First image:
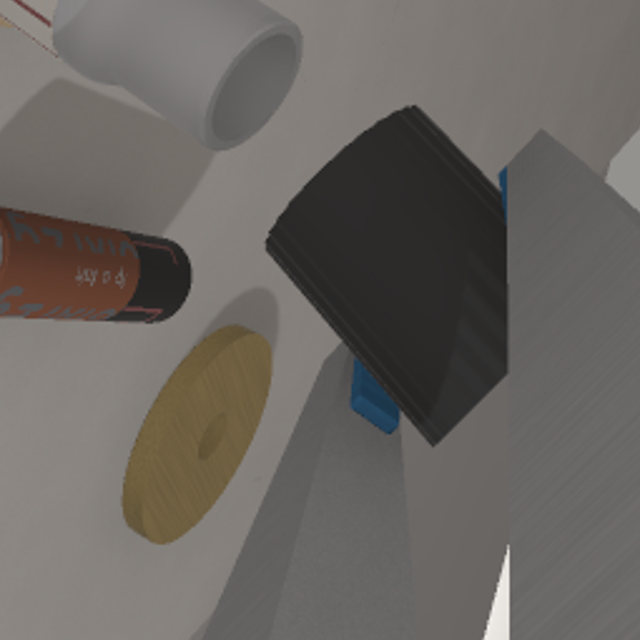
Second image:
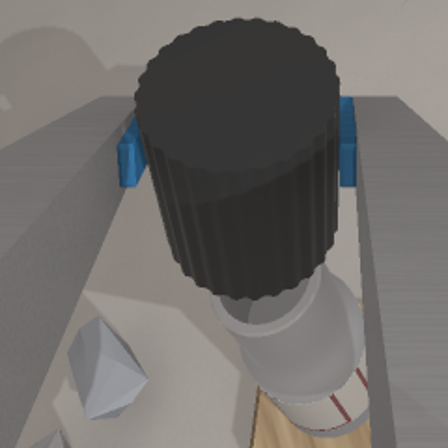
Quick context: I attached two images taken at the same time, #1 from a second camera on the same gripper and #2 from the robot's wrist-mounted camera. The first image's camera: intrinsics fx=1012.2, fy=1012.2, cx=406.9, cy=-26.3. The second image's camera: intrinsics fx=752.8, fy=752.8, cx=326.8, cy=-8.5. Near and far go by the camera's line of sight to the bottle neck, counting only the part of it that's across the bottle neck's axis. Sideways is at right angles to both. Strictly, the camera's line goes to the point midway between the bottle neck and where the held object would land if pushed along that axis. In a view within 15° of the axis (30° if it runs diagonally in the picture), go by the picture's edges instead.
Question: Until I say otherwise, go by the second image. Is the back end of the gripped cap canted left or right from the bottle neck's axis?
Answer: right
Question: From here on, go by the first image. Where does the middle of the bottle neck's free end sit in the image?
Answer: (255, 87)
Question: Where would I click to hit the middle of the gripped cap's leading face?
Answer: (345, 178)
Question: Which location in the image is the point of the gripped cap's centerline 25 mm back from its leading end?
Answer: (503, 353)
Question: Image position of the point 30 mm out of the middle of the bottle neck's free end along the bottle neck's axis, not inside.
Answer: (467, 230)
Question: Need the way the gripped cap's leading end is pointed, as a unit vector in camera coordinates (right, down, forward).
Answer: [-0.68, -0.67, 0.31]
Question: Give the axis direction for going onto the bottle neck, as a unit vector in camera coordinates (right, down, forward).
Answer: [-0.80, -0.46, 0.38]
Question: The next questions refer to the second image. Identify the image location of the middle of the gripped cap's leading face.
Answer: (253, 218)
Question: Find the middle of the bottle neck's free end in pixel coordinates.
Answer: (264, 275)
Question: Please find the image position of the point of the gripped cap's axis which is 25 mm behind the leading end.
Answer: (239, 96)
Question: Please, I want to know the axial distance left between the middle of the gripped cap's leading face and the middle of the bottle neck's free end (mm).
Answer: 14.8 mm
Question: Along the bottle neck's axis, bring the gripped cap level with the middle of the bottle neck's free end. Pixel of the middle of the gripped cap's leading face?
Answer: (284, 268)
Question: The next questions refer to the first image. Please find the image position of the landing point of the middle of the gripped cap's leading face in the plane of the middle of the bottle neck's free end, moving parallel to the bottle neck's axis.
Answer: (247, 111)
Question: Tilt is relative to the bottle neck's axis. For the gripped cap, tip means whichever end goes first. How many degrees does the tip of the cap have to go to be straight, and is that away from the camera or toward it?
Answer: 7°, away from the camera
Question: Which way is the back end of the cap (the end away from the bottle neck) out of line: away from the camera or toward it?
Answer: Away from the camera
